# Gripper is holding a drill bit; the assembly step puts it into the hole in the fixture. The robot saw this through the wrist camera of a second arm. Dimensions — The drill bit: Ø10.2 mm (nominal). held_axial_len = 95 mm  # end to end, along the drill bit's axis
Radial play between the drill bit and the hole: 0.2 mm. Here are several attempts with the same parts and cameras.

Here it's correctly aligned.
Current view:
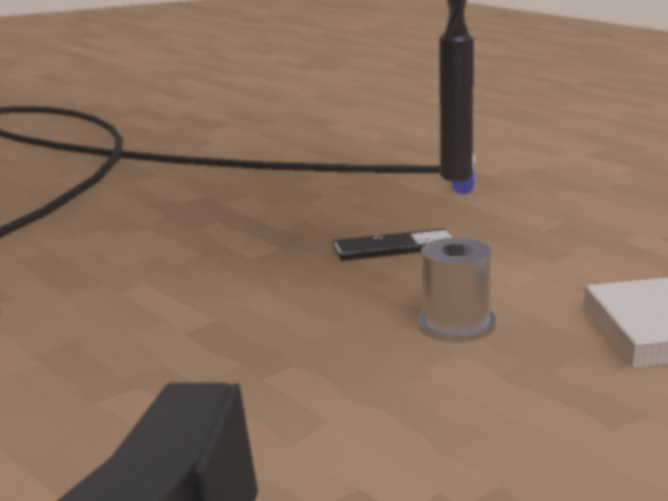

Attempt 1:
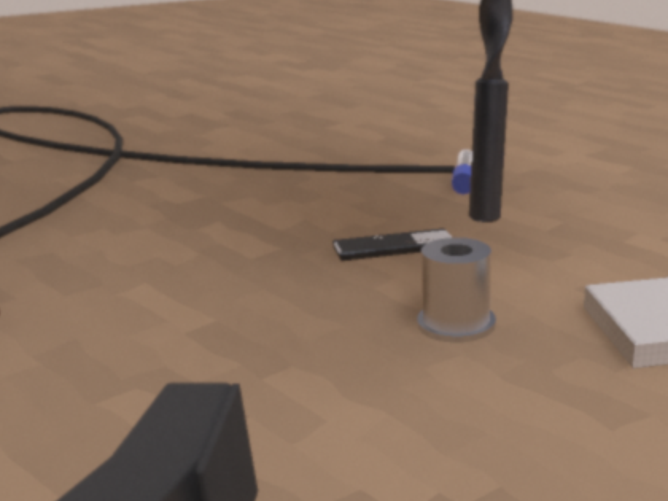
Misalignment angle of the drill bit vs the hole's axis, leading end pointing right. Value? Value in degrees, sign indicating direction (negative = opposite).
-2
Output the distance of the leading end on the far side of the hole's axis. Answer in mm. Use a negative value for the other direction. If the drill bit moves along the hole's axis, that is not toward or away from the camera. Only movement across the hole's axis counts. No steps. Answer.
-3.3
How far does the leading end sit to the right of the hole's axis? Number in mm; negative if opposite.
8.9
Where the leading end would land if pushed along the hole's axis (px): [484, 254]
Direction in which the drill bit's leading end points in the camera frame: [-0.06, 0.94, 0.34]
